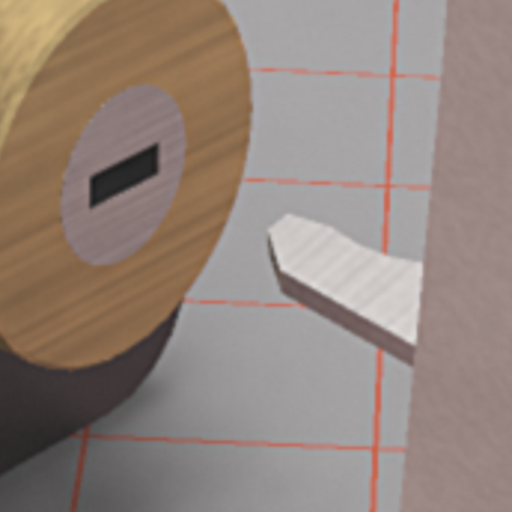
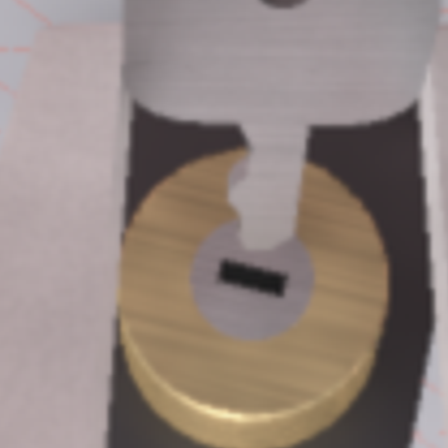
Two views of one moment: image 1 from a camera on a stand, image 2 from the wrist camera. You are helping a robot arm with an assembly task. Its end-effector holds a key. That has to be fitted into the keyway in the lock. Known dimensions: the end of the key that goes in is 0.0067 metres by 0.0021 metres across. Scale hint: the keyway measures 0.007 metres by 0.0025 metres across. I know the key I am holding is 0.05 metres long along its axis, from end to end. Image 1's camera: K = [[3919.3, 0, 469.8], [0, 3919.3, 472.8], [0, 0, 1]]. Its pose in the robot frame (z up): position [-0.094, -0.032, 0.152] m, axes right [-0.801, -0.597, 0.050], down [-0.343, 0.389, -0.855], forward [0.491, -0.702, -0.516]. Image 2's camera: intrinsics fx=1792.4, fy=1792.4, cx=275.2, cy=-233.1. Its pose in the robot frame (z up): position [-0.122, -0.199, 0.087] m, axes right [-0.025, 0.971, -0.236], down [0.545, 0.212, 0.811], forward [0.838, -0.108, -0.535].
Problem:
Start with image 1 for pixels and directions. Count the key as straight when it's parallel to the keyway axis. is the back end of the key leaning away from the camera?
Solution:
yes
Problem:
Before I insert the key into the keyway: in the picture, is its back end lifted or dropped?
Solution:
Dropped
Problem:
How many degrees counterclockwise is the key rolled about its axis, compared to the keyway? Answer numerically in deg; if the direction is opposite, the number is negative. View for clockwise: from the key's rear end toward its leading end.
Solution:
13.8
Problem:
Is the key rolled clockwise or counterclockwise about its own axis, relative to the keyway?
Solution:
counterclockwise
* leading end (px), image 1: (278, 233)
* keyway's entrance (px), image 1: (123, 175)
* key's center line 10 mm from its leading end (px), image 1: (398, 300)
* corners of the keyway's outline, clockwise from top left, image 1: (88, 176), (158, 141), (157, 174), (88, 209)
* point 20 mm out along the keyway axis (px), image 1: (358, 270)
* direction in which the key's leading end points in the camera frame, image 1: [-0.79, -0.45, 0.42]
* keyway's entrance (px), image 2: (252, 277)
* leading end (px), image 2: (256, 240)
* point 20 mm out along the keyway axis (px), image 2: (255, 211)
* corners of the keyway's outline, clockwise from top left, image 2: (222, 257), (288, 274), (282, 298), (215, 281)
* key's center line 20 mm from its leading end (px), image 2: (267, 137)
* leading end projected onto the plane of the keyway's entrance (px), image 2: (254, 283)
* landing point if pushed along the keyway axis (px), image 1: (120, 170)
